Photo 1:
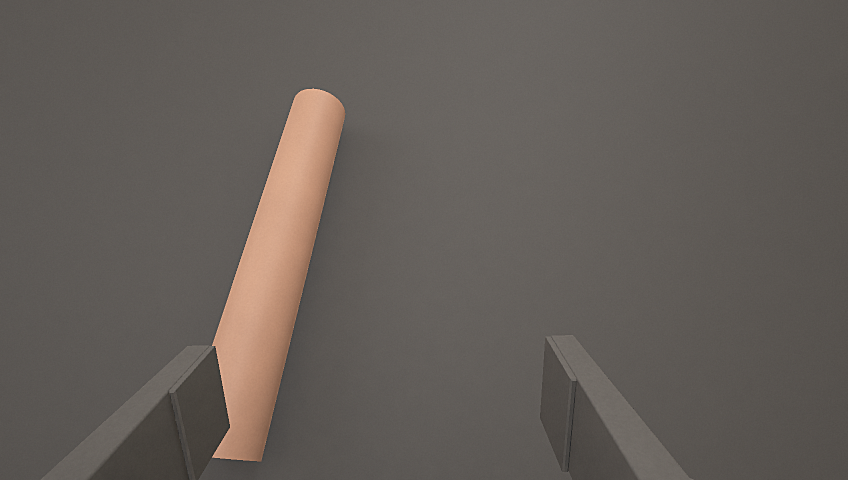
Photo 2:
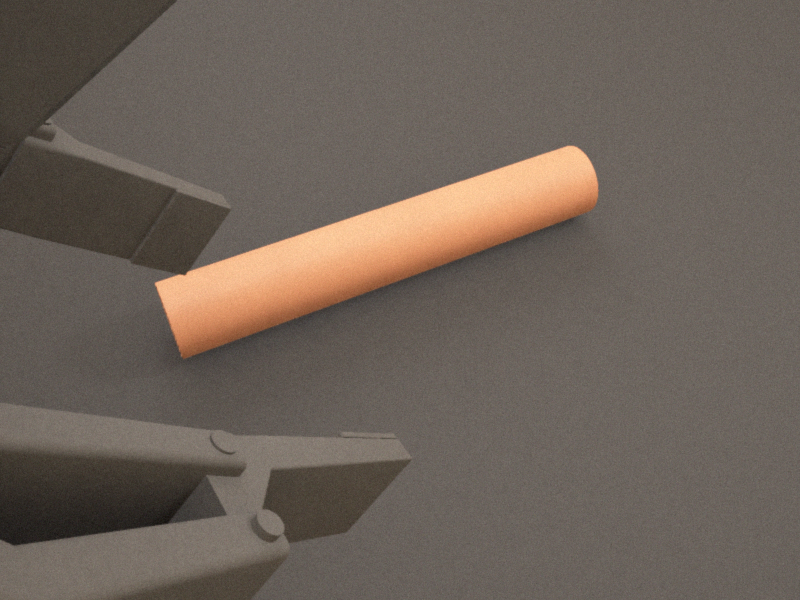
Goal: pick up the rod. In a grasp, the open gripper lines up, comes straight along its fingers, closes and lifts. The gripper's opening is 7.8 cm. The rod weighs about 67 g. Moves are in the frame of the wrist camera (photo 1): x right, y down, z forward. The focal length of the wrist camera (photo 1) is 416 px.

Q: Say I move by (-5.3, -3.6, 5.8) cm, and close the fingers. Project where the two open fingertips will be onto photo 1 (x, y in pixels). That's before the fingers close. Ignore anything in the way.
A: (159, 241) and (362, 235)

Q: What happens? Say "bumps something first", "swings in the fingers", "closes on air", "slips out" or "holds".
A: holds
